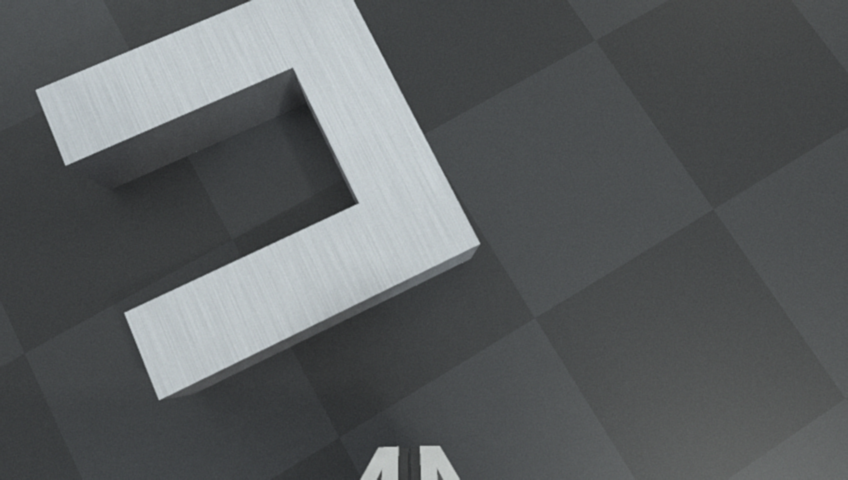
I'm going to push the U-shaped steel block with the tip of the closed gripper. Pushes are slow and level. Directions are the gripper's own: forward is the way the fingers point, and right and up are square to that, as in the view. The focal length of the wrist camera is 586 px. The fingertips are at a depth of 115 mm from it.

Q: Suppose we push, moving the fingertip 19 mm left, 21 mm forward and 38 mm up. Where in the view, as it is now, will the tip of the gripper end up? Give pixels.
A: (317, 239)

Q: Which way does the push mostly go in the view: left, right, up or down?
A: up

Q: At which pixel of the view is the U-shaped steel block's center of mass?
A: (285, 169)

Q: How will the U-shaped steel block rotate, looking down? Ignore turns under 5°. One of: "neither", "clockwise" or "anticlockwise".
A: neither

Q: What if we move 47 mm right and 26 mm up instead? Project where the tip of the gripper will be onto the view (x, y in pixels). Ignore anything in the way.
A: (661, 332)

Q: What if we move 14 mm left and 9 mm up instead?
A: (338, 421)
